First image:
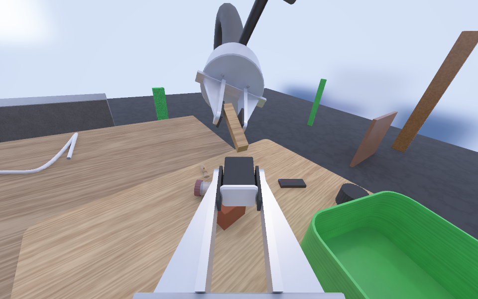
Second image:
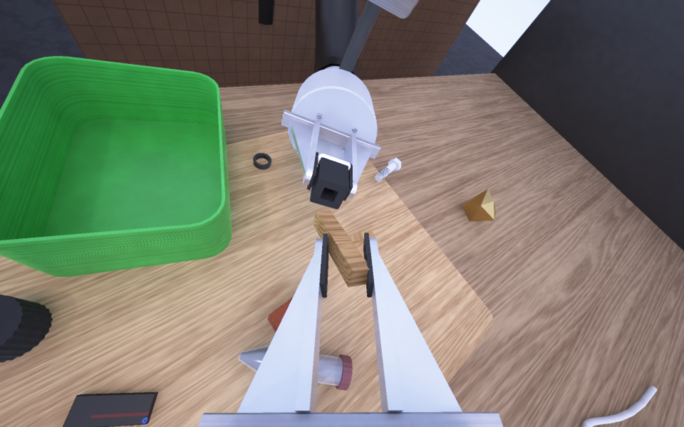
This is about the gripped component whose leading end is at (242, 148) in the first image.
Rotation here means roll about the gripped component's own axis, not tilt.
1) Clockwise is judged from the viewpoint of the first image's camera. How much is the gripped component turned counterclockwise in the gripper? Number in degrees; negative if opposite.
17
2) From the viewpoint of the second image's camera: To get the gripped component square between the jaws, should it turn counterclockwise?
Yes
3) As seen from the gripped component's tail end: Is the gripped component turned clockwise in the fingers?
Yes
